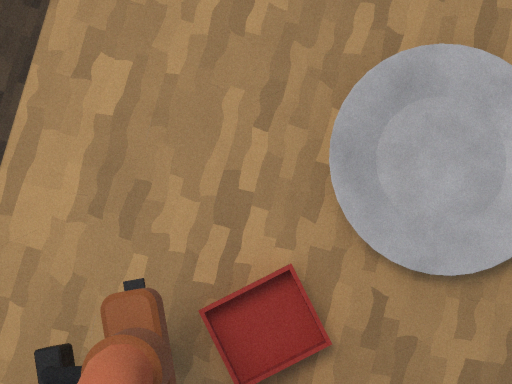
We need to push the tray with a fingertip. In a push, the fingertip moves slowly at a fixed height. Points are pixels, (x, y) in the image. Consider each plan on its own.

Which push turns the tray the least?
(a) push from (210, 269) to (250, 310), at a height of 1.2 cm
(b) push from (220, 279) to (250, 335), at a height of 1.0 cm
(a)
